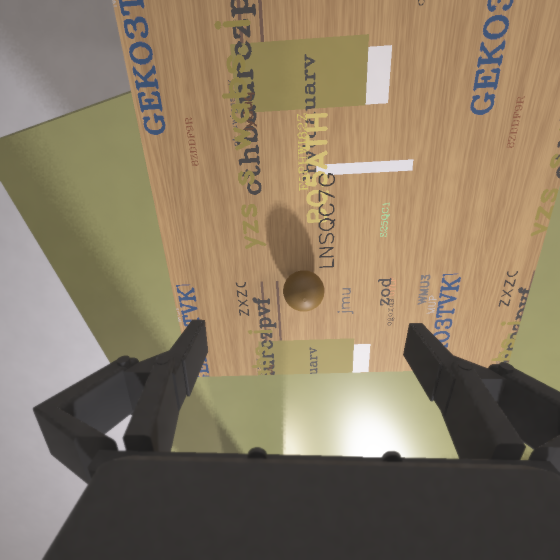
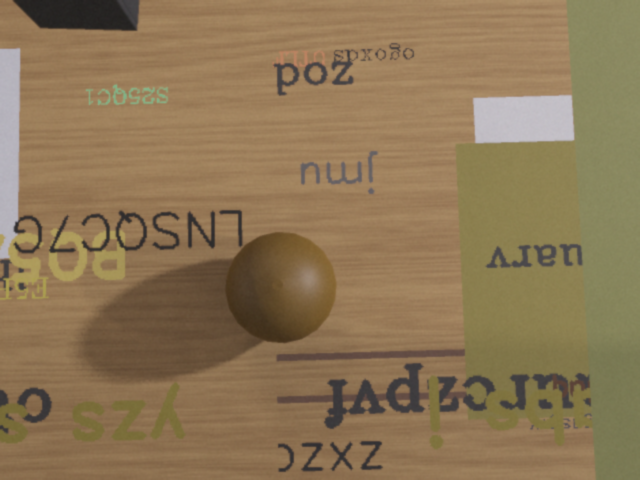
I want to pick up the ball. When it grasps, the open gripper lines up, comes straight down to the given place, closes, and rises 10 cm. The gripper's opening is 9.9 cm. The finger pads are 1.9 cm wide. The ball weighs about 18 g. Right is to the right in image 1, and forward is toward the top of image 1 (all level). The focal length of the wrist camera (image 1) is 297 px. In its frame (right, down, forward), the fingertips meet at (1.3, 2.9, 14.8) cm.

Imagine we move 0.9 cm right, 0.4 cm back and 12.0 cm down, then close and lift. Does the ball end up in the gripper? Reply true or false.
false

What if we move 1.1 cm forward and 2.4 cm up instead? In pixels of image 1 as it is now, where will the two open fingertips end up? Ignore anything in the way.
(189, 344) and (432, 348)

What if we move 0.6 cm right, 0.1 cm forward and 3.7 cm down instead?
(231, 301) and (394, 303)
